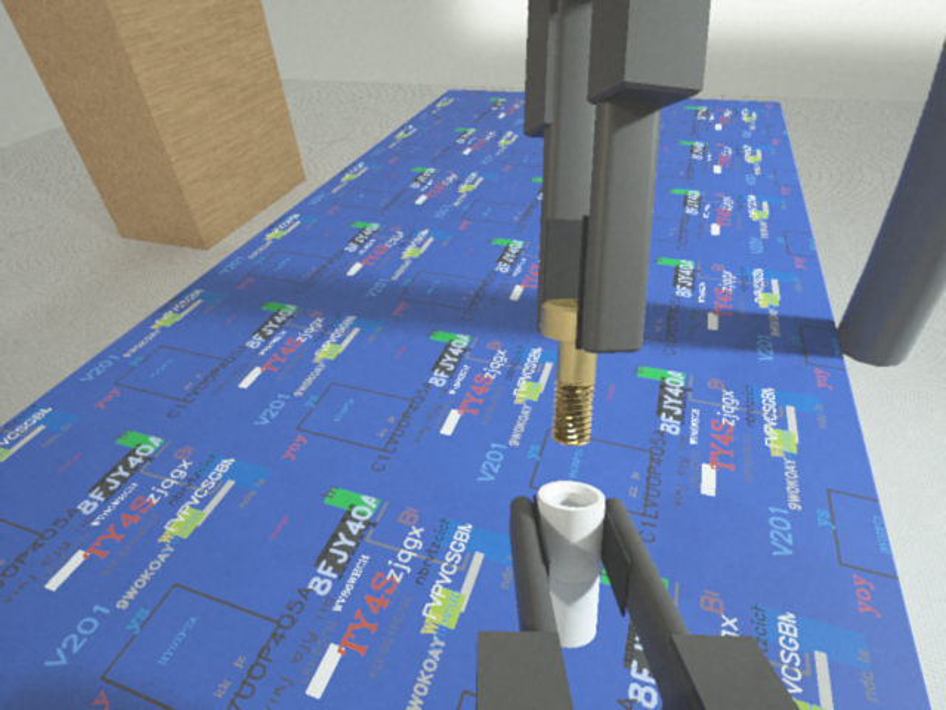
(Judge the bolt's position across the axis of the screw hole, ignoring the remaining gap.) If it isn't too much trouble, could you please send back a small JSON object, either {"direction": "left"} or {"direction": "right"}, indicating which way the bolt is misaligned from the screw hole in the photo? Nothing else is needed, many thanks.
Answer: {"direction": "left"}
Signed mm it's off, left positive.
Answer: 1 mm
